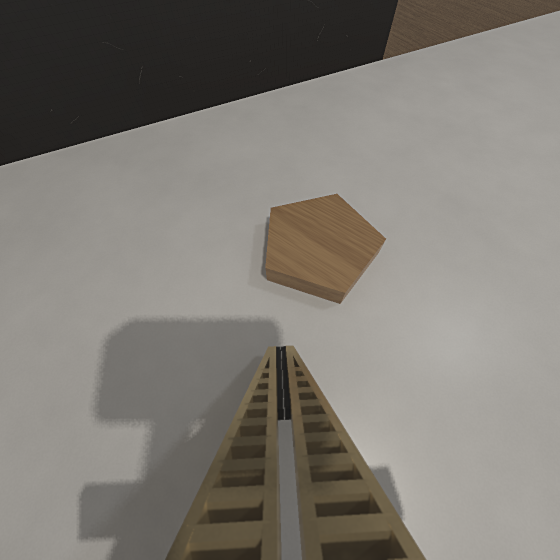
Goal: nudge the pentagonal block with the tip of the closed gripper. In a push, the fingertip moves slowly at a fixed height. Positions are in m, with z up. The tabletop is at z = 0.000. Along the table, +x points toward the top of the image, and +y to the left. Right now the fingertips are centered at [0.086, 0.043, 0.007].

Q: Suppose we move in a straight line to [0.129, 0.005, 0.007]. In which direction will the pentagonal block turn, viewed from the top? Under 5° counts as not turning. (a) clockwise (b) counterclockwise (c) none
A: b
